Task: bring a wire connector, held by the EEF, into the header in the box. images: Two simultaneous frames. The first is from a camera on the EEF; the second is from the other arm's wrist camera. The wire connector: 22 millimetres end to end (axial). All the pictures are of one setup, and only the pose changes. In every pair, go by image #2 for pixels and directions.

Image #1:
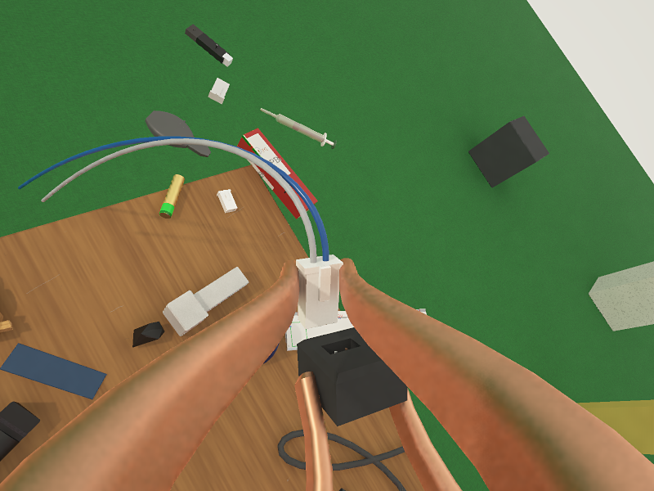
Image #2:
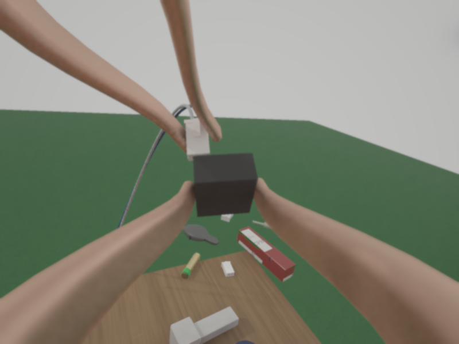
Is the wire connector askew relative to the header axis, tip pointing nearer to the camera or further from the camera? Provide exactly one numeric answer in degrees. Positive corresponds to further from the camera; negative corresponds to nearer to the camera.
+10.1
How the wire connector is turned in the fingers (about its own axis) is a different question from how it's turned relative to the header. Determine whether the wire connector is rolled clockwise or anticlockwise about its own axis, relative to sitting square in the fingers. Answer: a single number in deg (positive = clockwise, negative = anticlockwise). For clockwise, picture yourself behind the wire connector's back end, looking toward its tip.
-22.9
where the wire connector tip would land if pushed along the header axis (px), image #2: (200, 174)
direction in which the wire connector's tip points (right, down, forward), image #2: [0.11, 0.90, -0.43]
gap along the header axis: 1.1 cm

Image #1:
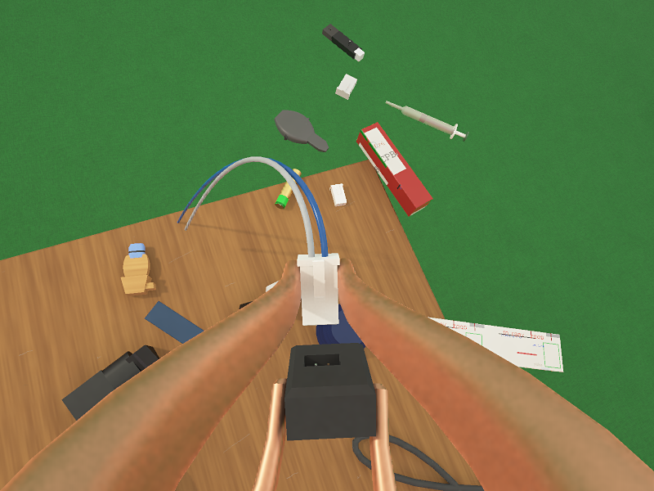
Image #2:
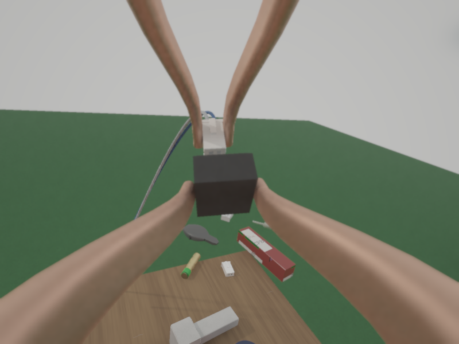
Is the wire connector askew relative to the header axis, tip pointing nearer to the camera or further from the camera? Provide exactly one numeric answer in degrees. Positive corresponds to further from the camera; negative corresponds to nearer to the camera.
0.0
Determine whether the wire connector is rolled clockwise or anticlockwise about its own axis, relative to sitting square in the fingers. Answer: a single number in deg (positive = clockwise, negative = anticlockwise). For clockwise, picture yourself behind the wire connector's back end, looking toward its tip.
0.0
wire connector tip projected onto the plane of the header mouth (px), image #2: (217, 174)
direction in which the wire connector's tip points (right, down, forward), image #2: [0.12, 0.81, -0.58]
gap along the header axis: 1.4 cm

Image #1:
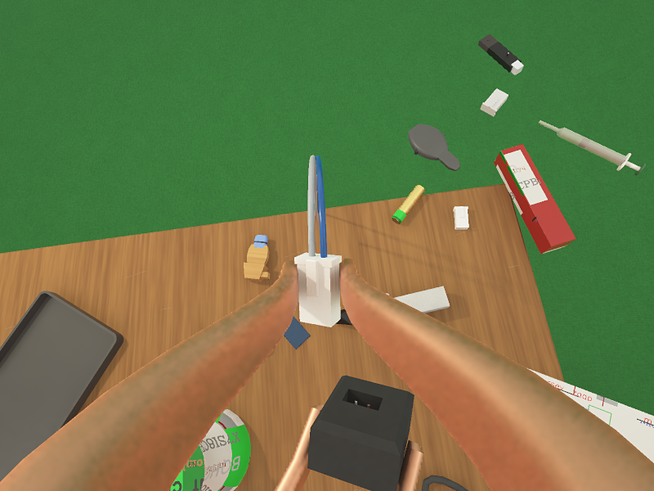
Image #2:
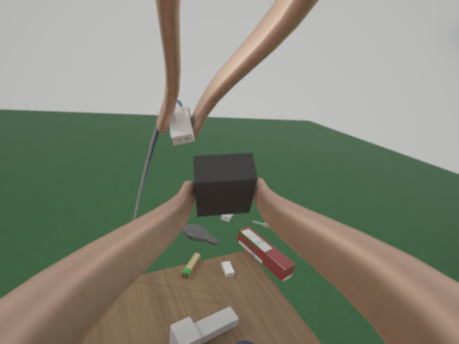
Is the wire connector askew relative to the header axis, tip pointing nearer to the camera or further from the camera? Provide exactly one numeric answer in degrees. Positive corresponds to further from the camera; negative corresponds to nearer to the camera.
+2.0
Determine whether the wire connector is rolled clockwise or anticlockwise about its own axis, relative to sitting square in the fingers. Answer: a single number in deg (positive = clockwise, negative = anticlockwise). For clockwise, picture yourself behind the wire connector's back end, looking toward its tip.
+28.6
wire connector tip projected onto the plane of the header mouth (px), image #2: (183, 175)
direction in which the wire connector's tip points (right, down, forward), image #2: [0.21, 0.82, -0.54]
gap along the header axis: 2.4 cm
